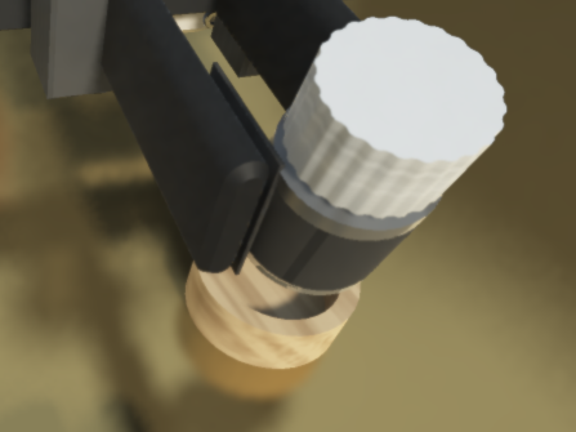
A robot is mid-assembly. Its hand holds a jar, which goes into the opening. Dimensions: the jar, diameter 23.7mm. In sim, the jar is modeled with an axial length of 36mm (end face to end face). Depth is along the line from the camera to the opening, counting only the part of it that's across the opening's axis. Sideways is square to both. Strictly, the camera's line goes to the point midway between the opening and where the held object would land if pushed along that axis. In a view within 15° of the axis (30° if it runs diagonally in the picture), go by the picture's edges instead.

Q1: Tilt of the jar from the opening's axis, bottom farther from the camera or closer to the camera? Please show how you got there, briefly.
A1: Bottom at [302, 236]
30 mm back along its center line: [384, 120]
If it were straight, that would be at [378, 86]
The difference has a component of 24.9 px closer to the camera
At about 4.36 px/mm, that's 24.9 / 4.36 = 5.7 mm
Its tail end leans asin(5.7 / 30) = 11° that way, so its bottom points farther from the camera
=> Farther

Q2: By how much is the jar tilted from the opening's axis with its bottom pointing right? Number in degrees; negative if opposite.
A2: -5

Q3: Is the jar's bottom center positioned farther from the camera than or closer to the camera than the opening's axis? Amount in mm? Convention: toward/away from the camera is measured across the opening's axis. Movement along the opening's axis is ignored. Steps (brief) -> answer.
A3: Bottom at [302, 236], opening at [277, 267]
Gap along the axis ≈ 19.2 mm
Pushed straight in, it lands at [269, 302]
Its miss has a component of 35.2 px closer to the camera
Scale that way ≈ 3.82 px/mm
Offset = 35.2 / 3.82 = 9.2 mm
=> 9.2 mm closer
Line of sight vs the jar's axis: 36 degrees
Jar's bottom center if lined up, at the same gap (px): [311, 200]
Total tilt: 12 degrees
